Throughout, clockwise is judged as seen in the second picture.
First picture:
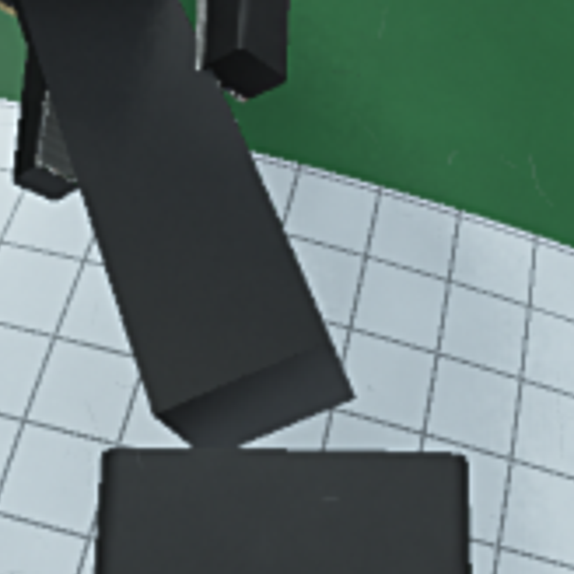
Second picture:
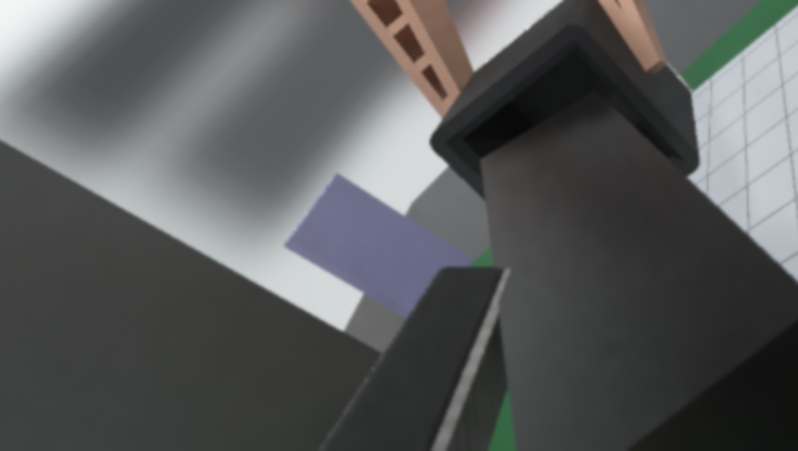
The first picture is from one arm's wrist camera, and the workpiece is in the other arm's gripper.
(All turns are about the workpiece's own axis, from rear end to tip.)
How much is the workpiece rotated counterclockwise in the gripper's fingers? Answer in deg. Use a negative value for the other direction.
29

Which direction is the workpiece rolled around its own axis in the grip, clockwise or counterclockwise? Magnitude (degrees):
counterclockwise, 29°

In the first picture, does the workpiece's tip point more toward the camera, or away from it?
toward
